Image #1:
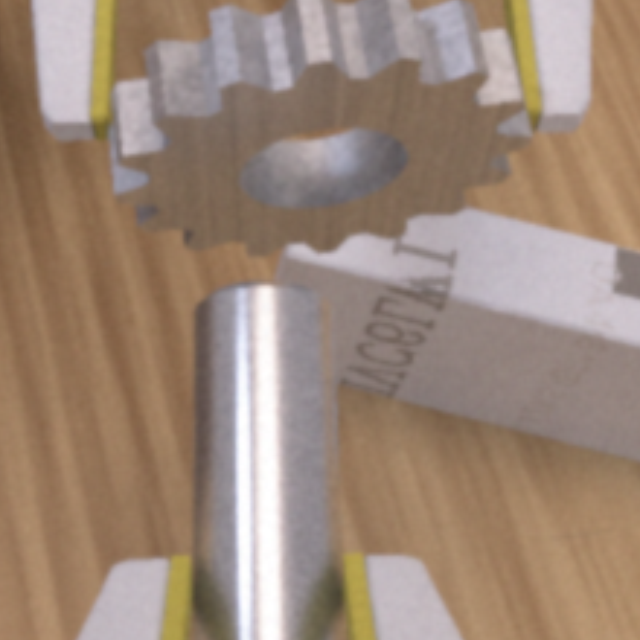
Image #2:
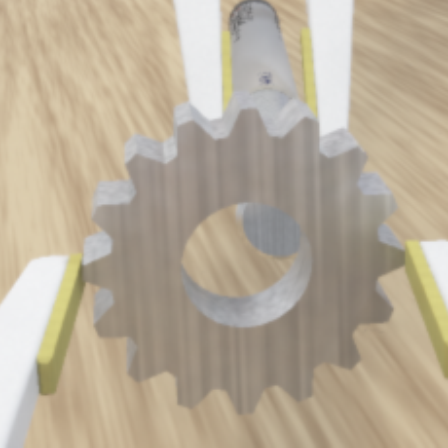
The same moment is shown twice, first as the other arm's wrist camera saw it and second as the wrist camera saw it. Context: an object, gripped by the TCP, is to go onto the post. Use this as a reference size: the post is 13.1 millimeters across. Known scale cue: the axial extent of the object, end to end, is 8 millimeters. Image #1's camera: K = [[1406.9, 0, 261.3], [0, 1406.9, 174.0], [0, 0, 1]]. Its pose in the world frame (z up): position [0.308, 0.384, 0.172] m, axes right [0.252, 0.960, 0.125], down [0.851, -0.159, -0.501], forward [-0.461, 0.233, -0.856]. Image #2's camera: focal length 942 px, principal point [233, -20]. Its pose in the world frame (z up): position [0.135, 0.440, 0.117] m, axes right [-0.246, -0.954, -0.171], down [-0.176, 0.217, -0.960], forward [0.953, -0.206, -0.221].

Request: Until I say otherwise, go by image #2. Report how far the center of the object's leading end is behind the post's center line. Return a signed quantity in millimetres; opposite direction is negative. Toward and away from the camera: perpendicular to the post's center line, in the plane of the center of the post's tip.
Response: -3.3
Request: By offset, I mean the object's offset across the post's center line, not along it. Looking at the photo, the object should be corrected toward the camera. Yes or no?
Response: No
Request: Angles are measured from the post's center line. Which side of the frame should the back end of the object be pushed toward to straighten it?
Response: Left
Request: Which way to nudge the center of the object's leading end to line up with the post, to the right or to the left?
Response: Right
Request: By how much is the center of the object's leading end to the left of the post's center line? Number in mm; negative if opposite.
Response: 5.9
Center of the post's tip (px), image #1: [263, 302]
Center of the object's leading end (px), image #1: [323, 170]
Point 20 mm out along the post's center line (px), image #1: [260, 116]
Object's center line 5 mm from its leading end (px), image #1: [316, 124]
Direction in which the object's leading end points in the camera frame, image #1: [0.13, 0.88, -0.45]
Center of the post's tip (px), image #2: [280, 220]
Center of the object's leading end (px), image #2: [239, 239]
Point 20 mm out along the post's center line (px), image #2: [289, 286]
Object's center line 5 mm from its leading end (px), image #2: [244, 256]
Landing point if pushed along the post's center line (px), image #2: [238, 202]
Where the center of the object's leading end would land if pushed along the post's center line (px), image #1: [328, 289]
